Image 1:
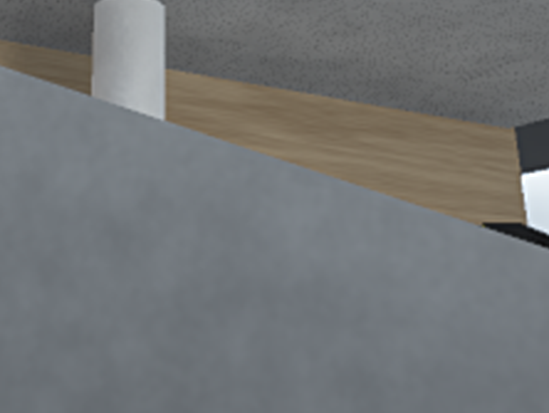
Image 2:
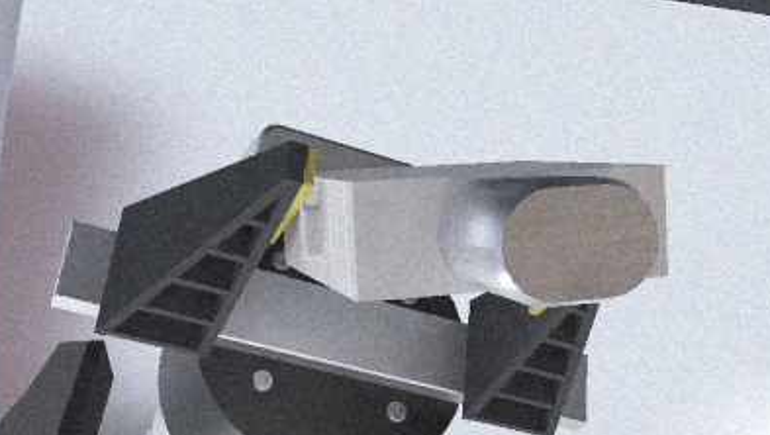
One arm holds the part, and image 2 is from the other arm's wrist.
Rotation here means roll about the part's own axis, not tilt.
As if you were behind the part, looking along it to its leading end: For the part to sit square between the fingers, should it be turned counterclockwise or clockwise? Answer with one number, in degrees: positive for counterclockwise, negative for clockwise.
19.1
